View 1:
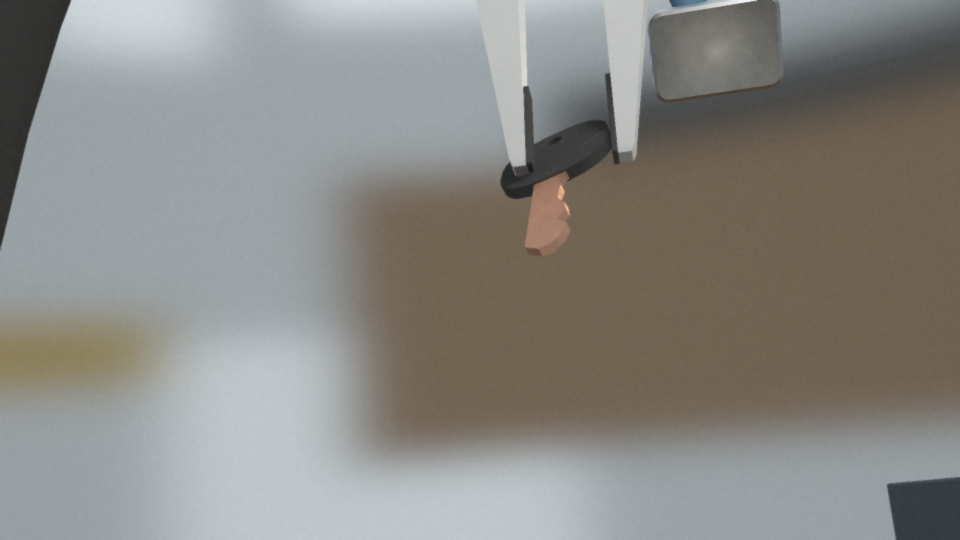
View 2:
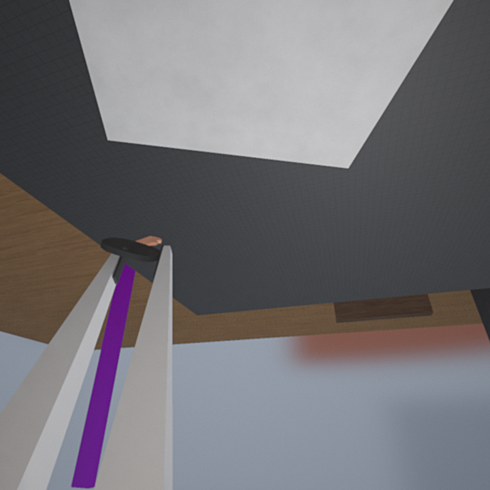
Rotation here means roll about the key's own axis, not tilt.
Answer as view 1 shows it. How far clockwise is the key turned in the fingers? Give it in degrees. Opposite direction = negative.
-17
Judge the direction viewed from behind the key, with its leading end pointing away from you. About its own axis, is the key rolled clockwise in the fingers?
yes
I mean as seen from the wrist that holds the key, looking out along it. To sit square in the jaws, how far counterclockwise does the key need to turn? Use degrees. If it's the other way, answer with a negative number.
17
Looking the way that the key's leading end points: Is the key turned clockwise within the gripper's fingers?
yes
